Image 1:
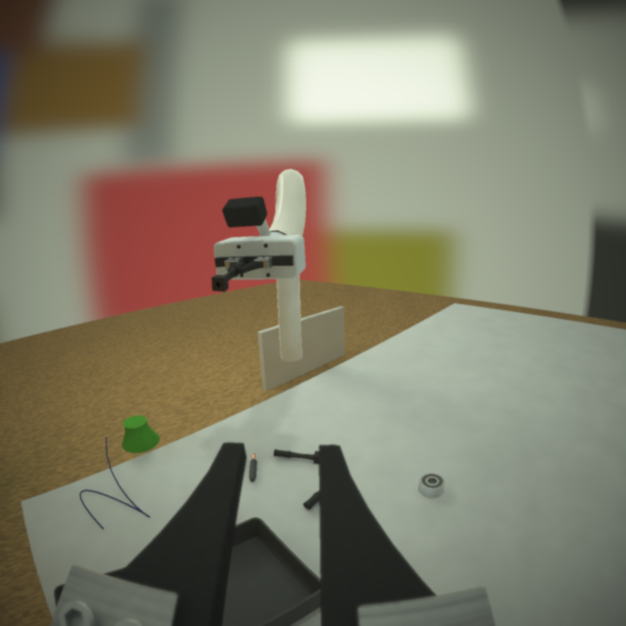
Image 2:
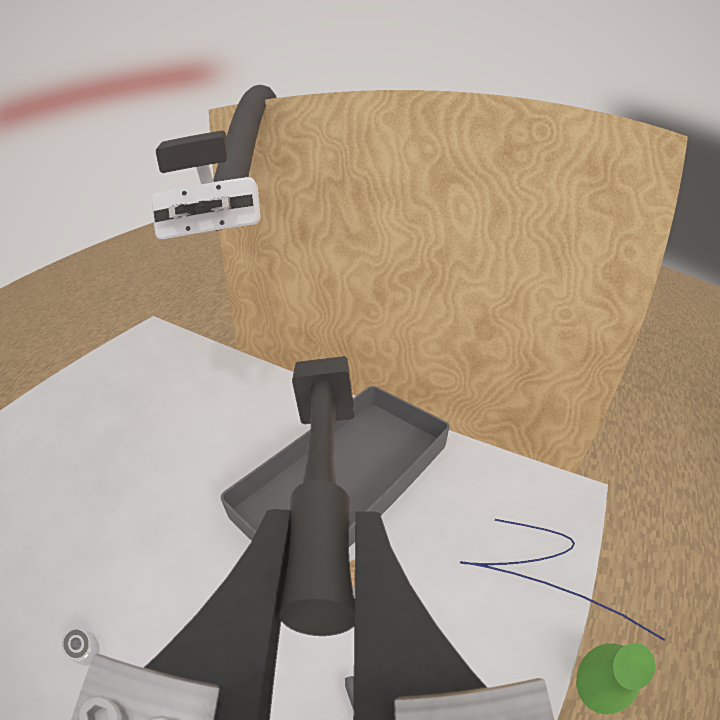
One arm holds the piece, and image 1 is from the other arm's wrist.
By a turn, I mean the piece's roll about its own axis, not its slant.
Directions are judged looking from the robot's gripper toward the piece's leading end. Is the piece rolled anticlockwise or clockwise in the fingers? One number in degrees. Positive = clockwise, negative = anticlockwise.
-6.0

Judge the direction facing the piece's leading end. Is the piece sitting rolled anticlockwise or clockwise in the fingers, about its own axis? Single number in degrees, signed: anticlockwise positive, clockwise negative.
-6.0

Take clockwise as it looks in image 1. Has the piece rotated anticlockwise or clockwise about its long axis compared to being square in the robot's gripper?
clockwise

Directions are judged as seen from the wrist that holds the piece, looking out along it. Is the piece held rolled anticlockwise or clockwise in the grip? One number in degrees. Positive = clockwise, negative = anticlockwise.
-6.0
